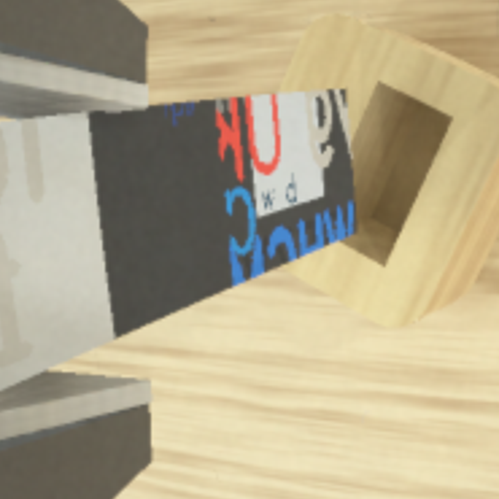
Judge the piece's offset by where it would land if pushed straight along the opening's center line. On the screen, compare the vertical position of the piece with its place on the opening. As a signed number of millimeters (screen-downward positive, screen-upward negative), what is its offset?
-2.1 mm
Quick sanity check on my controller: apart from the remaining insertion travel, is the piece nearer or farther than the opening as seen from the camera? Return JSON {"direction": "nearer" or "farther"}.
{"direction": "farther"}
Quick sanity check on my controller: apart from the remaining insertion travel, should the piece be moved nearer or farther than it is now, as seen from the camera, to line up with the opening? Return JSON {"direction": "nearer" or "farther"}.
{"direction": "nearer"}
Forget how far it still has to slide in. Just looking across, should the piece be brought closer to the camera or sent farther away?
closer
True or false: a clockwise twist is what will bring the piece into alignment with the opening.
True
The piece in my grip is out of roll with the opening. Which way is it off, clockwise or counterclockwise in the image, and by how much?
Counterclockwise, by 28°.
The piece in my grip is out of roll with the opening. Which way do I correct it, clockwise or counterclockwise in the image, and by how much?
Clockwise, by 28°.
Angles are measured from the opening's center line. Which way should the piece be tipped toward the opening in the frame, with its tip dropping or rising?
dropping
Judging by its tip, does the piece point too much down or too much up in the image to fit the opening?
up
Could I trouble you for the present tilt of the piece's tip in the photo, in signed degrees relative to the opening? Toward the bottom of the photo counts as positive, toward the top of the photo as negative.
-5°
